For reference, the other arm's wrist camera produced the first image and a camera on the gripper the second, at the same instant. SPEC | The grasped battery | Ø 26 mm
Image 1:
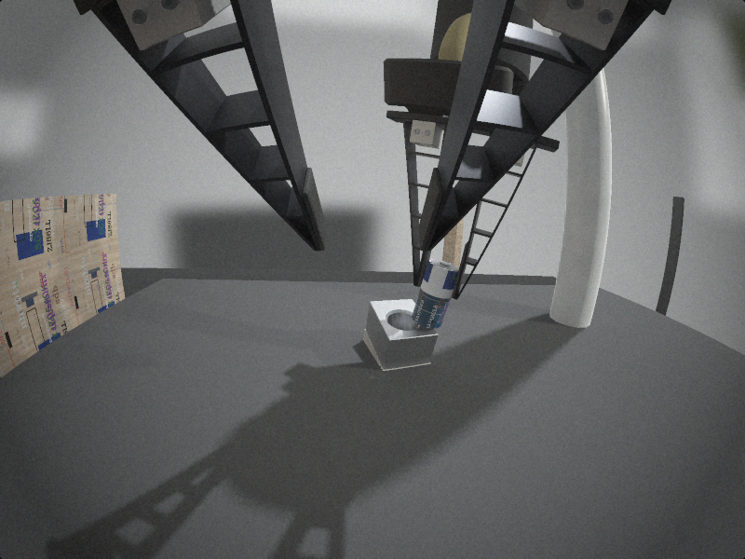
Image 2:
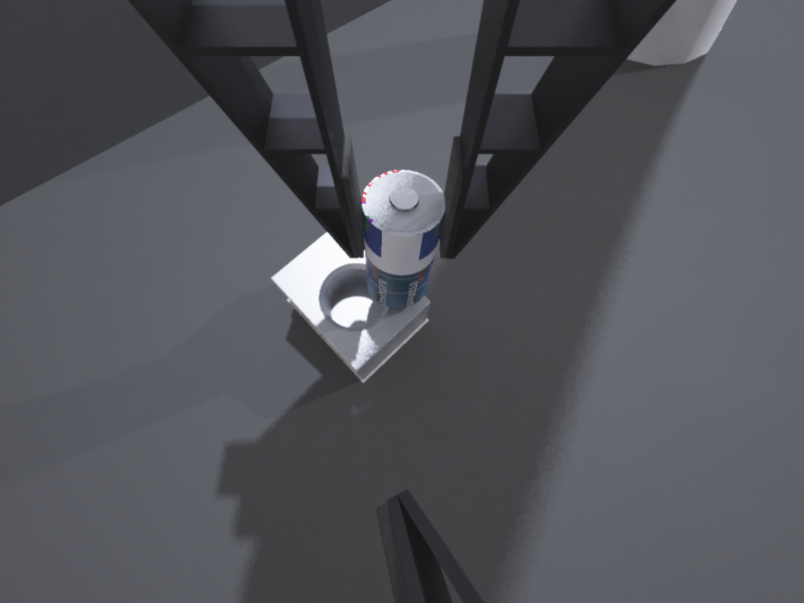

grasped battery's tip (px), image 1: [426, 320]
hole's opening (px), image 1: [403, 319]
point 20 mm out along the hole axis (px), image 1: [407, 299]
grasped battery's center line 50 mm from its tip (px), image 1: [444, 264]
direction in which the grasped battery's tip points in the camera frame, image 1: [-0.23, 0.92, 0.33]
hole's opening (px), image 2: [354, 296]
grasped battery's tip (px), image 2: [397, 280]
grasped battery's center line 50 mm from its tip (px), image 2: [404, 200]
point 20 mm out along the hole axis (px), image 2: [349, 279]
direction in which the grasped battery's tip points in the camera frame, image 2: [-0.05, 0.45, 0.89]
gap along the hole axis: 2.8 mm
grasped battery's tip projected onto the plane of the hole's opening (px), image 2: [397, 282]
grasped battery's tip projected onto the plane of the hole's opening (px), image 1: [425, 323]
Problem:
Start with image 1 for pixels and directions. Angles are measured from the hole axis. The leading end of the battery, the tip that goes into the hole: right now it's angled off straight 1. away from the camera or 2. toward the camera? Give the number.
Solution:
2
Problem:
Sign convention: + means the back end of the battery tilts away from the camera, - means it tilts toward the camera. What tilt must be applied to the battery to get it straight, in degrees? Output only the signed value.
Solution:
-9
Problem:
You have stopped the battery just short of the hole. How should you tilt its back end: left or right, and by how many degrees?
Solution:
Left, 4°
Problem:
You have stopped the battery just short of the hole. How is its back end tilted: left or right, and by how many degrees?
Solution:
Right, 4°
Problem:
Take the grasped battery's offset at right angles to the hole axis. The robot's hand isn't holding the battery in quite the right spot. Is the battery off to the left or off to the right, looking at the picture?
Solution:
It's off to the right.
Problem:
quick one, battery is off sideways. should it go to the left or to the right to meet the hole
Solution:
to the left
